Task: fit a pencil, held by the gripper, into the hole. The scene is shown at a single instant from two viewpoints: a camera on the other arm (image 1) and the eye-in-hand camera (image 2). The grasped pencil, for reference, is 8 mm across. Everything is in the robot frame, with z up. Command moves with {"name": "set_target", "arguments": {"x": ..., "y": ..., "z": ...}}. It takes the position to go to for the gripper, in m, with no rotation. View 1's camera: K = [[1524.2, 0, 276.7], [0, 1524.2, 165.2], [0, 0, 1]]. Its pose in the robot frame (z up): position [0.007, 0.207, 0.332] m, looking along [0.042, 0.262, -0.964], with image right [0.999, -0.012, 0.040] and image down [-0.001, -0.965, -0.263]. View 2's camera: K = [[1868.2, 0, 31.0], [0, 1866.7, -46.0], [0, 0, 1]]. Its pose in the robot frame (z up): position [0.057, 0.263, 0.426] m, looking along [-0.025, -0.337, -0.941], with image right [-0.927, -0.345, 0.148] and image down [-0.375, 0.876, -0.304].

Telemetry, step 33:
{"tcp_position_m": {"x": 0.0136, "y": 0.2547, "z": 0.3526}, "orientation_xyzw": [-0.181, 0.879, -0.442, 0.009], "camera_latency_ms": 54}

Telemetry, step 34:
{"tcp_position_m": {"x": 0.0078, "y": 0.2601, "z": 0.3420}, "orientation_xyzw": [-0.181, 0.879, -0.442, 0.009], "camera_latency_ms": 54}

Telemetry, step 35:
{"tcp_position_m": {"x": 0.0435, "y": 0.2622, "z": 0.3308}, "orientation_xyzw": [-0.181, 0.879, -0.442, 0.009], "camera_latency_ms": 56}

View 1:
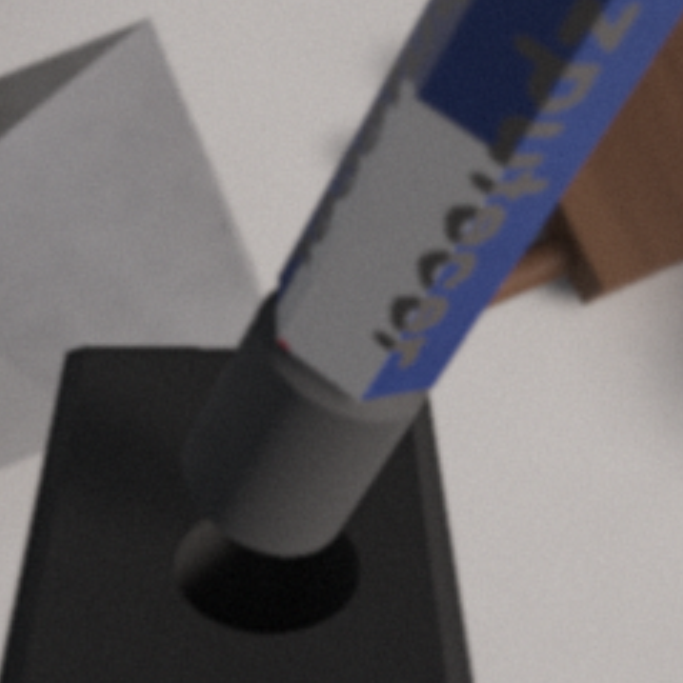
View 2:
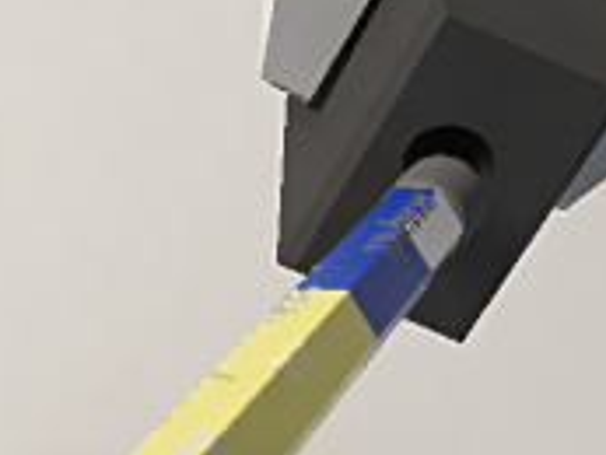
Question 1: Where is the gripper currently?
{"x": 0.0435, "y": 0.2622, "z": 0.3308}
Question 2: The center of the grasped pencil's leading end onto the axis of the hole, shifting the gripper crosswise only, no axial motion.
{"name": "set_target", "arguments": {"x": 0.0440, "y": 0.2609, "z": 0.3322}}
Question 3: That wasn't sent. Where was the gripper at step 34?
{"x": 0.0078, "y": 0.2601, "z": 0.3420}
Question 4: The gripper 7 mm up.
{"name": "set_target", "arguments": {"x": 0.0435, "y": 0.2622, "z": 0.3378}}
